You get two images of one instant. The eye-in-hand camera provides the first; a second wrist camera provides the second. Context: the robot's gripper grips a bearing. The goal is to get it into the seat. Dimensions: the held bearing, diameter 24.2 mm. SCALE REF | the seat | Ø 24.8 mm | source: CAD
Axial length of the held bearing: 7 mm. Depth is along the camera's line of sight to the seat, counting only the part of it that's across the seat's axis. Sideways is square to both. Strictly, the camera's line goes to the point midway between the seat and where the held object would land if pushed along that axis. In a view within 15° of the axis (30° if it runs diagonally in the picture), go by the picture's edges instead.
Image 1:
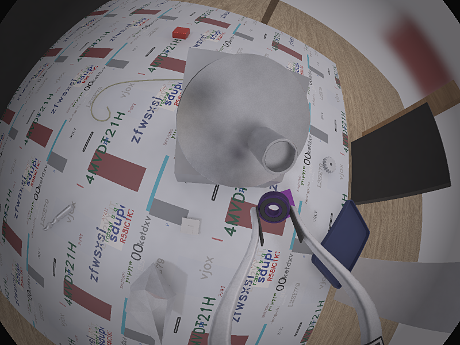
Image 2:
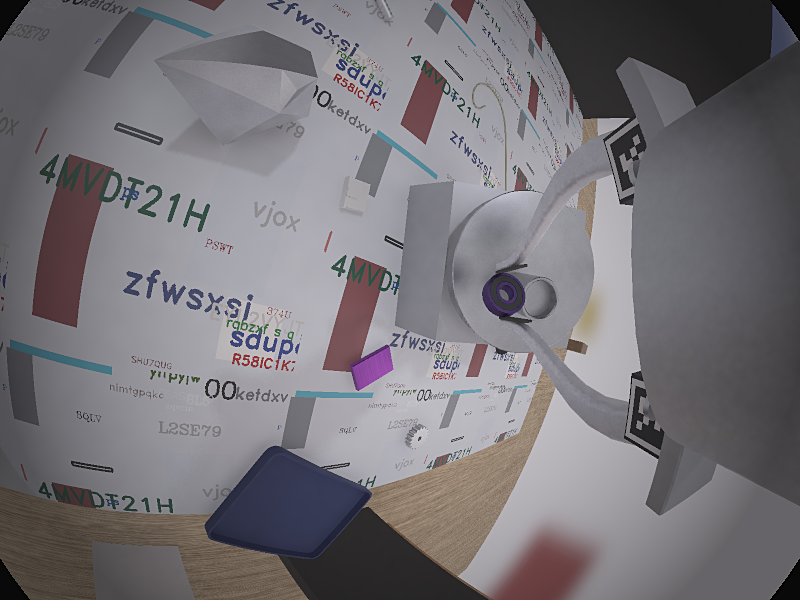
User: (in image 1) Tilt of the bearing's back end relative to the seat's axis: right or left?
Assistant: Left

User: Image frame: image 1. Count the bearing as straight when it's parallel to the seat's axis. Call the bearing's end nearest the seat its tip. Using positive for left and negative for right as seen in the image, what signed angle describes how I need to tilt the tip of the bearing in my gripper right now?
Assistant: 16°

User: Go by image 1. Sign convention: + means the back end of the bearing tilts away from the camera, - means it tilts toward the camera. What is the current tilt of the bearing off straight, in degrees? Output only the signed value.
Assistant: -23

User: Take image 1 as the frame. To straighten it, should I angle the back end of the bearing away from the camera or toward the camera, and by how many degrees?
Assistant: Away from the camera, 23 degrees

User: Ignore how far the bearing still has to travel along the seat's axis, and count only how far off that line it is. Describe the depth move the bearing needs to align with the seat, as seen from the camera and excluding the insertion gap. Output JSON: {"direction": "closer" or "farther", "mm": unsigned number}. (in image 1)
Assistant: {"direction": "closer", "mm": 21.6}

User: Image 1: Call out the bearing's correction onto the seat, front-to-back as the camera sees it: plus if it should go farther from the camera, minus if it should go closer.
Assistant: -21.6 mm

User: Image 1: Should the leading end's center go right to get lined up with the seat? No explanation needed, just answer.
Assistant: Yes

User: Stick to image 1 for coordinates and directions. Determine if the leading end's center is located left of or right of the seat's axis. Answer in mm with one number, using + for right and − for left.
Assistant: -26.5
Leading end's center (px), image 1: [274, 205]
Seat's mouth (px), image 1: [280, 157]
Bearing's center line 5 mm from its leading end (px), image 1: [273, 208]
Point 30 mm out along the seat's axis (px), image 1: [301, 176]
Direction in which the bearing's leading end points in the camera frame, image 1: [0.30, -0.33, 0.89]
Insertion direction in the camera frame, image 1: [-0.16, -0.44, 0.88]
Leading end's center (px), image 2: [501, 296]
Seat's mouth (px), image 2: [541, 299]
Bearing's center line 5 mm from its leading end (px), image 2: [505, 294]
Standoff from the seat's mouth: 12.3 mm
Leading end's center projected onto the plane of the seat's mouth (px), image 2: [493, 293]
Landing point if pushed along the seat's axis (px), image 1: [268, 196]

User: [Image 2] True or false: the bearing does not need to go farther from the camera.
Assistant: False

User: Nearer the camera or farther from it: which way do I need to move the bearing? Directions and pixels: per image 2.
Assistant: Farther from it.
